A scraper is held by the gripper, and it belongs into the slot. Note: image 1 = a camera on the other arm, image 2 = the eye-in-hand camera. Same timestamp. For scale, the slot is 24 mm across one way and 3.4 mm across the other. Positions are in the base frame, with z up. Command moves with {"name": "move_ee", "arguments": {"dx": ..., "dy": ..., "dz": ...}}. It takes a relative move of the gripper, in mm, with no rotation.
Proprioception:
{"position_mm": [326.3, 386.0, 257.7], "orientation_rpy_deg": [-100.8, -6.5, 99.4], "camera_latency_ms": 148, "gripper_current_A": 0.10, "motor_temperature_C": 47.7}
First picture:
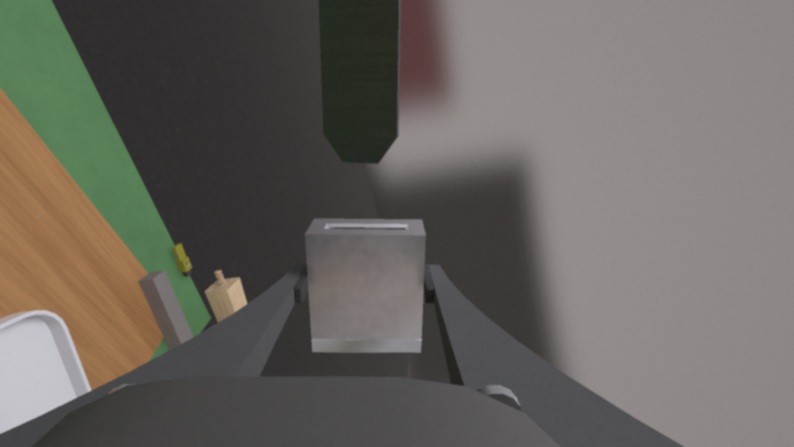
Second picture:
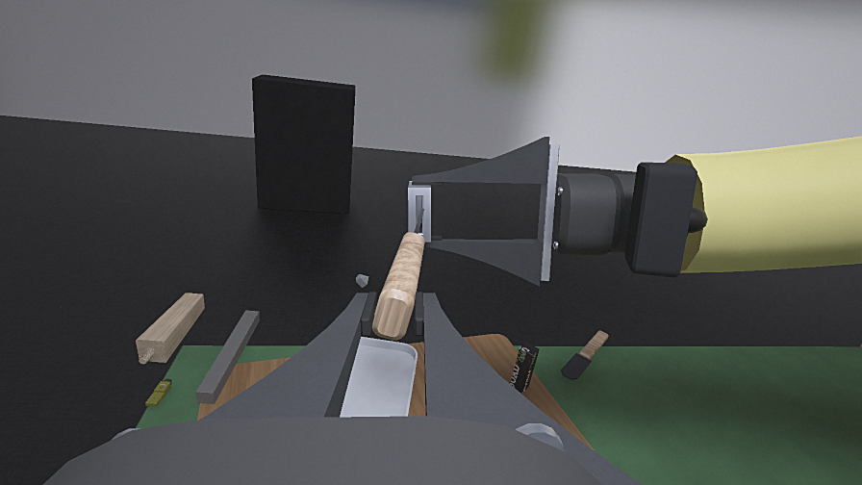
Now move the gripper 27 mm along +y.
{"name": "move_ee", "arguments": {"dx": 0.0, "dy": 27.0, "dz": 0.0}}
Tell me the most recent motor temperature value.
47.7 C
